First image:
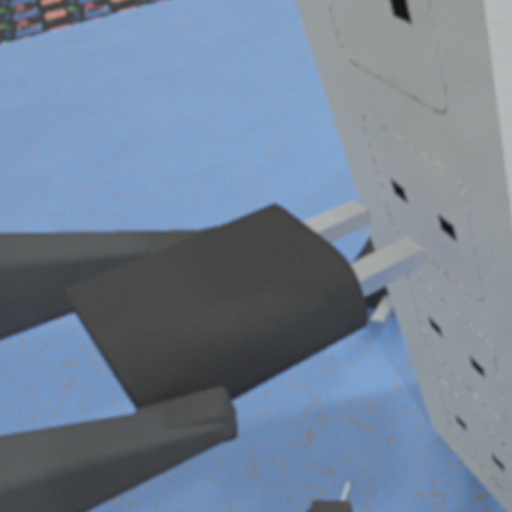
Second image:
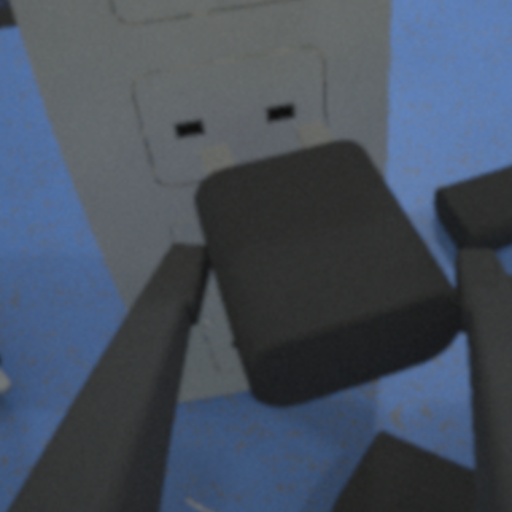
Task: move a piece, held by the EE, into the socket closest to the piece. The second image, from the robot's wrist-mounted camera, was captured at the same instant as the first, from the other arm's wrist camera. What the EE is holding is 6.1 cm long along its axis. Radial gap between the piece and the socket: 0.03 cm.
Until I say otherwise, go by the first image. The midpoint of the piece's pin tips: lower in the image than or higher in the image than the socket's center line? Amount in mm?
lower, 0.9 mm
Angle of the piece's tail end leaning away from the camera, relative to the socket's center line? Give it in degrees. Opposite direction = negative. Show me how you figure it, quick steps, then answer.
If it were straight, the piece would be seen about 73° from end-on
It's seen about 66° from end-on
Its tail end leans 73 - 66 = 7° nearer to the camera, so its tip points further from the camera
Answer: -7
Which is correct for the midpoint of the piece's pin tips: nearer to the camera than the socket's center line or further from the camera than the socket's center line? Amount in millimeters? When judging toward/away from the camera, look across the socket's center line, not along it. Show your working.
The first image: tip at [390, 229], socket at [422, 208]
The second image: tip at [262, 140], socket at [235, 120]
Let g be the gap along the axis, d the offset away from the first image's camera, and s the offset downward in the first image
s ≈ 0.9 mm
In the first image it looks 8.5 mm out along the axis: 0.94 g + 0.35 d = 8.5
In the second image it looks 4.9 mm across the axis (right is positive): -0.84 d + 0.54 s = 4.9
Solving: g = 11.0 mm, d = -5.3 mm
Answer: nearer, 5.3 mm
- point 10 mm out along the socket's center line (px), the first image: [386, 226]
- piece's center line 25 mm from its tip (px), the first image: [289, 277]
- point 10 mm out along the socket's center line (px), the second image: [241, 148]
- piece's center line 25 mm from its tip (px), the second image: [294, 212]
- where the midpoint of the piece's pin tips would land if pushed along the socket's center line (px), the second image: [254, 109]
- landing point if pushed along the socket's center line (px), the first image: [431, 208]
